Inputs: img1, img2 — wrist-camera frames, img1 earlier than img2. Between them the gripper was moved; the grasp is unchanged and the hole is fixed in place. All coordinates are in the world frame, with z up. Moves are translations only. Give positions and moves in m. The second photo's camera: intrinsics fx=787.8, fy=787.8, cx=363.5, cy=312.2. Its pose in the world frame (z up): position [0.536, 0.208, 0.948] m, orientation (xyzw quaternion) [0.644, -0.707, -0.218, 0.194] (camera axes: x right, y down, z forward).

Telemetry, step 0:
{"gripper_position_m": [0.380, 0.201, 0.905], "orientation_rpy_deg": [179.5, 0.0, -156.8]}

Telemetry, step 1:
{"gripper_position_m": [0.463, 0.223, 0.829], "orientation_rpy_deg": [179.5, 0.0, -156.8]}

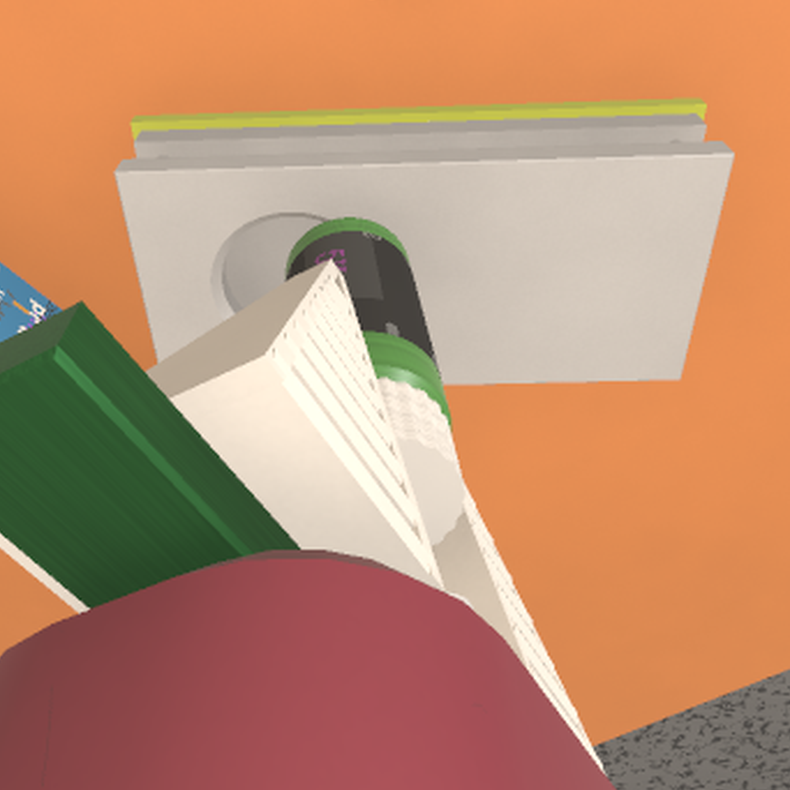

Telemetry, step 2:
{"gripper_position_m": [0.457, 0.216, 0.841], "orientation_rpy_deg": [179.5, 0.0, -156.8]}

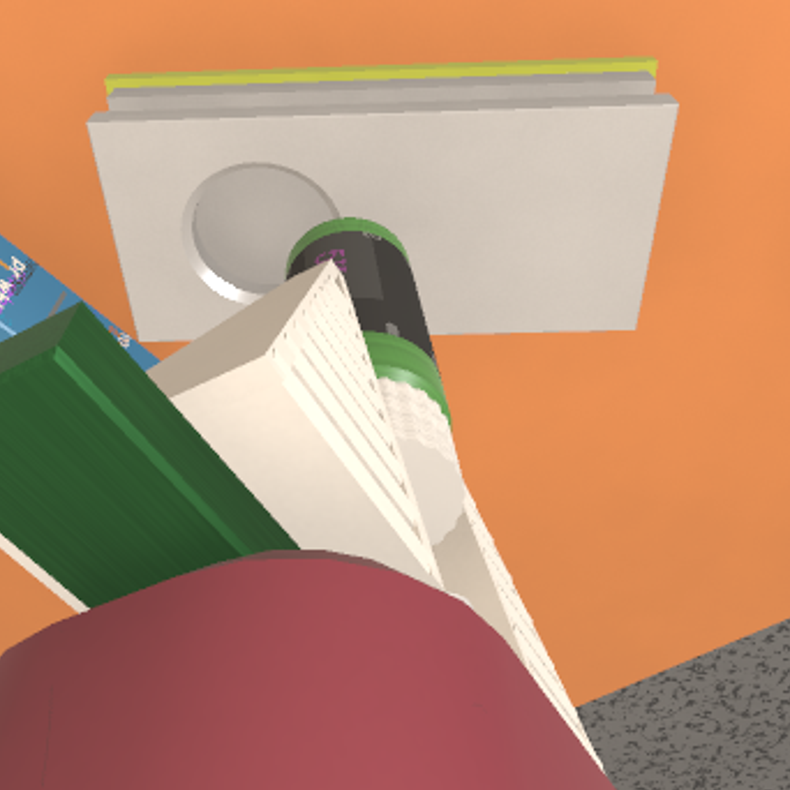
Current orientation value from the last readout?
[179.5, 0.0, -156.8]
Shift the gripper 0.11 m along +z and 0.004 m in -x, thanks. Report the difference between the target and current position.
[-0.004, 0.000, 0.110]
